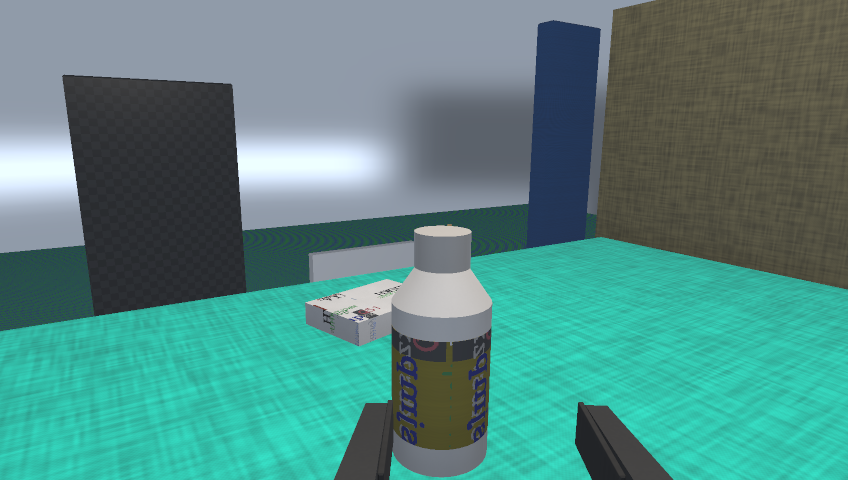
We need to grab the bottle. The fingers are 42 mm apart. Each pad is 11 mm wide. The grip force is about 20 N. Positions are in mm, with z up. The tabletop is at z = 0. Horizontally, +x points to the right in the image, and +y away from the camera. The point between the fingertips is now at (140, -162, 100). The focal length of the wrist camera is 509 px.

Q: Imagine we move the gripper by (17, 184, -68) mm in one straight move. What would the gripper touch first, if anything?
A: The bottle

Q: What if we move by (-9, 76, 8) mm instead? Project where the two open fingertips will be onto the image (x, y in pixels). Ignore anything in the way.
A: (380, 288) and (493, 289)

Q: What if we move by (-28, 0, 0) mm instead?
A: (273, 420) and (456, 421)

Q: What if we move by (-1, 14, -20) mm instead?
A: (393, 458) and (552, 459)

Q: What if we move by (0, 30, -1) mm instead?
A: (399, 364) and (545, 365)

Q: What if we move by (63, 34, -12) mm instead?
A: (610, 395) and (750, 396)

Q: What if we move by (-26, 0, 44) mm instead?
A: (271, 231) and (470, 233)
